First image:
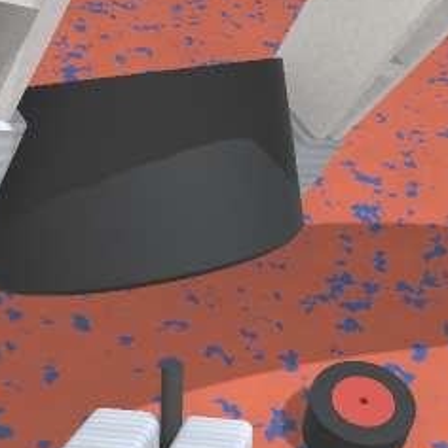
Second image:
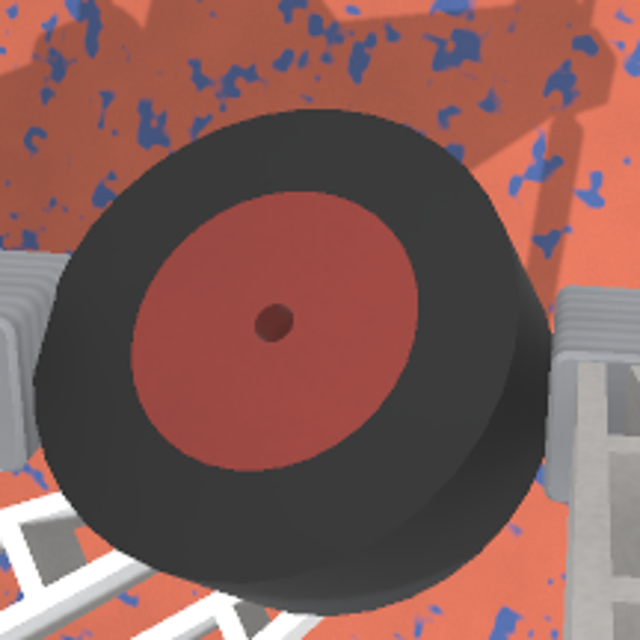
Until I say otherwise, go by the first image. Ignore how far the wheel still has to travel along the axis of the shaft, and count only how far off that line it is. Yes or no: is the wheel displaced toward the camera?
No
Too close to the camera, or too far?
Too far.
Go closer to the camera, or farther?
Closer.
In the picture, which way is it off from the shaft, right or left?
left
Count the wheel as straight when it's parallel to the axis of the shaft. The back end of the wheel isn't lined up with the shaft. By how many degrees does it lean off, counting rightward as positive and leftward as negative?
-12°
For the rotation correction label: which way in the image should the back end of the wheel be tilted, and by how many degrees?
Right, 12°
